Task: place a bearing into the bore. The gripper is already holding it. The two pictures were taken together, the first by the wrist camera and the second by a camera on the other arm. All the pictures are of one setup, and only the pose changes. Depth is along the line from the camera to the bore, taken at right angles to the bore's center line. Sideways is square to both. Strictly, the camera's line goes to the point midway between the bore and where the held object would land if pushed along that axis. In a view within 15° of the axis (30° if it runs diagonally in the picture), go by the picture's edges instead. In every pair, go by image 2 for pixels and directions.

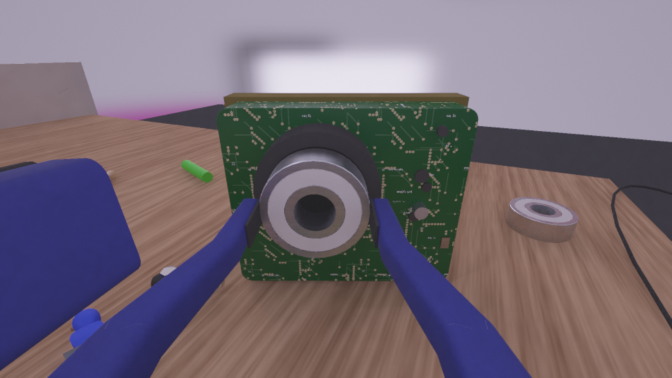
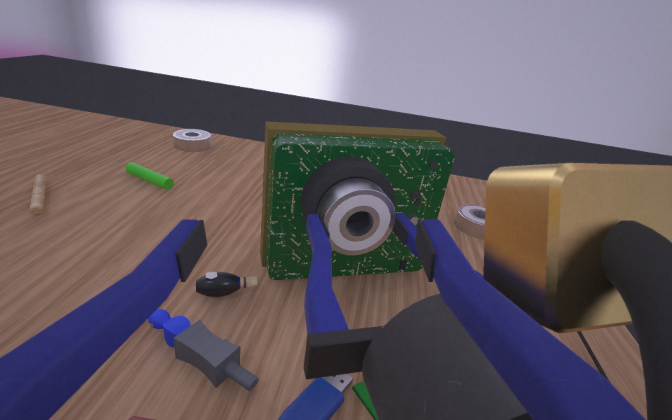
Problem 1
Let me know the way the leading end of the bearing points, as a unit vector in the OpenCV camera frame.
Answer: [-0.25, -0.47, 0.84]

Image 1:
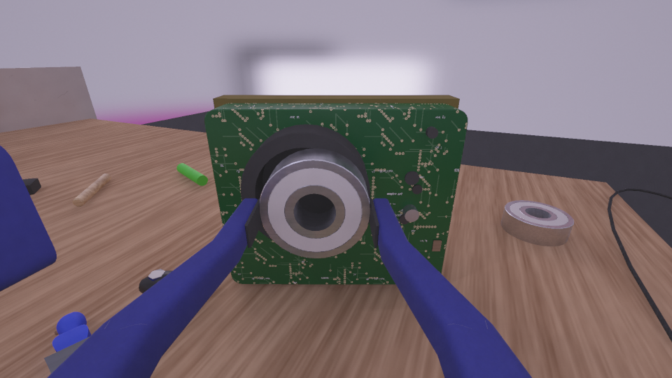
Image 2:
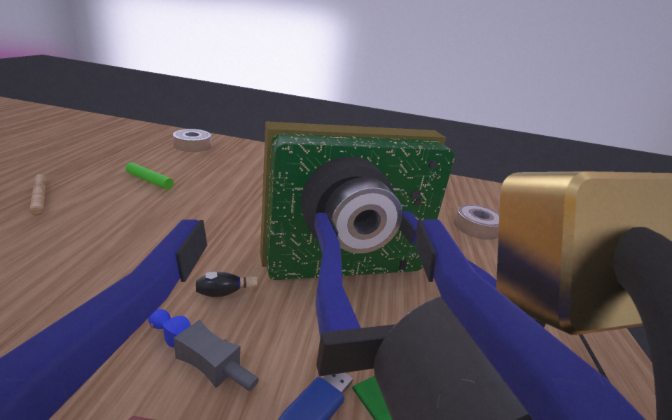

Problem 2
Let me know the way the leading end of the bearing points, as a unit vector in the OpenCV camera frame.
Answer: [-0.26, -0.47, 0.84]

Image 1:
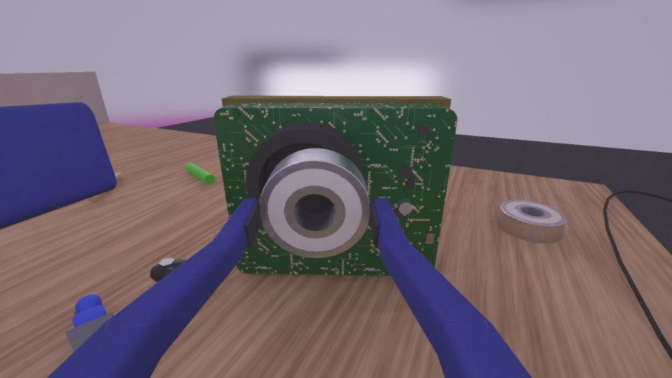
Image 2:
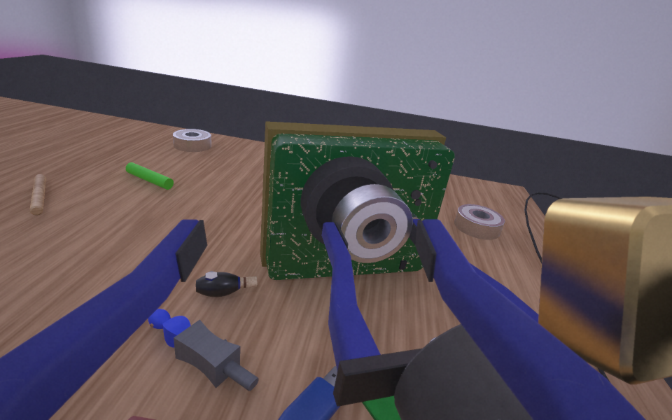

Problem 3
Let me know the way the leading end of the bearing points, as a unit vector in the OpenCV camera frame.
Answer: [-0.28, -0.50, 0.82]

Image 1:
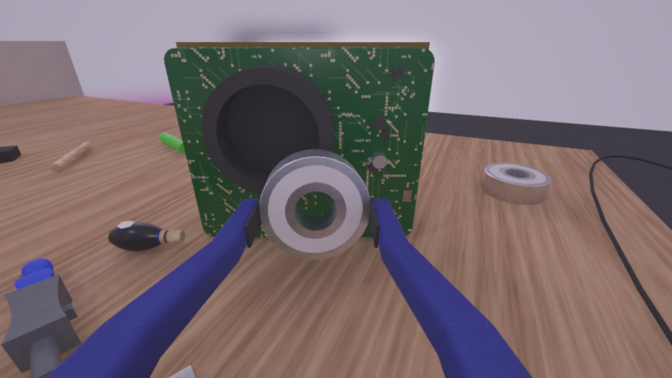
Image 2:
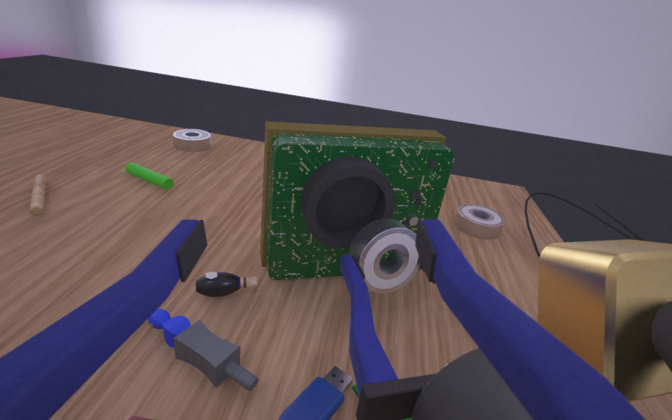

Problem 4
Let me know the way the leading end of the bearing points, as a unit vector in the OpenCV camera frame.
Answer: [-0.37, -0.34, 0.87]
